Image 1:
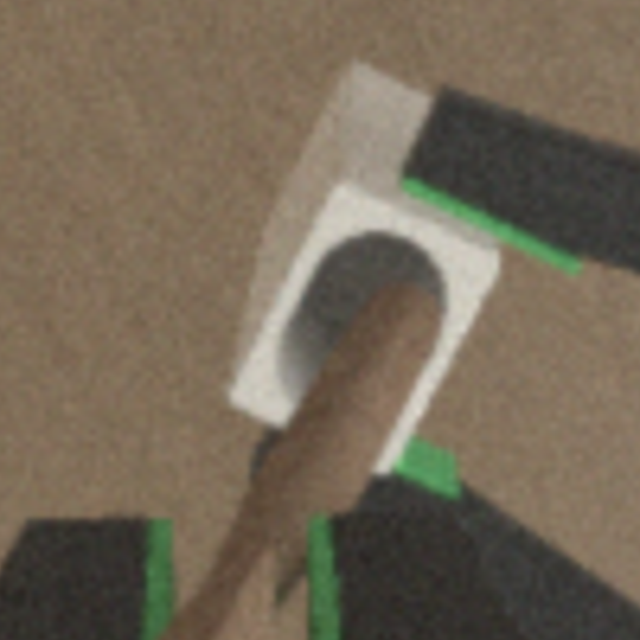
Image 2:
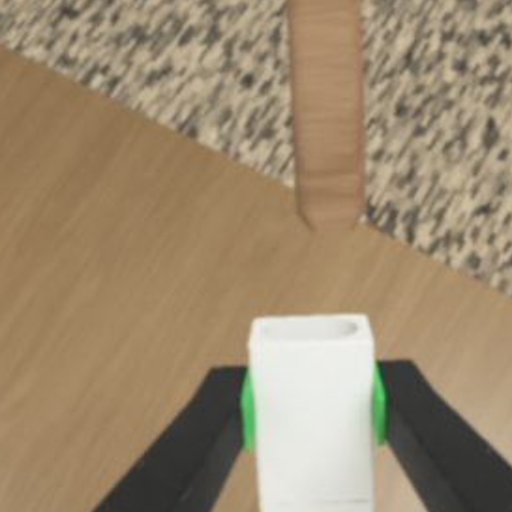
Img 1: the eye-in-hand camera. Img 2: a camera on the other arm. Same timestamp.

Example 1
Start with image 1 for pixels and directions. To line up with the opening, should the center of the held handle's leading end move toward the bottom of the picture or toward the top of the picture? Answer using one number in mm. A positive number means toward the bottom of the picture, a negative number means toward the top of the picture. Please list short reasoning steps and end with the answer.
Leading end at (388,346), opening at (361,331)
Gap along the axis ≈ 20.3 mm
Pushed straight in, it lands at (389,289)
Its miss has a component of 42.8 px toward the top of the picture
Scale that way ≈ 10.13 px/mm
Offset = 42.8 / 10.13 = 4.2 mm
Answer: 4.2
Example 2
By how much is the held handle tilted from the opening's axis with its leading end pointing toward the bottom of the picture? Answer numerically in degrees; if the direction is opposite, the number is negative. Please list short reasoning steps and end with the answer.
Leading end at (388,346)
50 mm back along its center line: (297,501)
If it were straight, that would be at (384,542)
The difference has a component of 36.5 px toward the top of the picture
At about 13.63 px/mm, that's 36.5 / 13.63 = 2.7 mm
Its back end leans asin(2.7 / 50) = 3° that way, so its leading end points toward the bottom of the picture
Answer: 3
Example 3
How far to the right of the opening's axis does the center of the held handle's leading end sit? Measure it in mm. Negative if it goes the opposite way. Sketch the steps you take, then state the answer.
Leading end at (388,346), opening at (361,331)
Gap along the axis ≈ 20.3 mm
Pushed straight in, it lands at (389,289)
Its miss has a component of 27.6 px to the right
Scale that way ≈ 10.44 px/mm
Offset = 27.6 / 10.44 = 2.6 mm
Answer: 2.6
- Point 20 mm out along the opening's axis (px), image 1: (357,391)
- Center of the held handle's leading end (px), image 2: (331,230)
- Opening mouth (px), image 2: (310,328)
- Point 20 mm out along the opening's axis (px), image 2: (306,232)
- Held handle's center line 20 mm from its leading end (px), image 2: (328,123)
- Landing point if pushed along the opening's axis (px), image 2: (334,328)
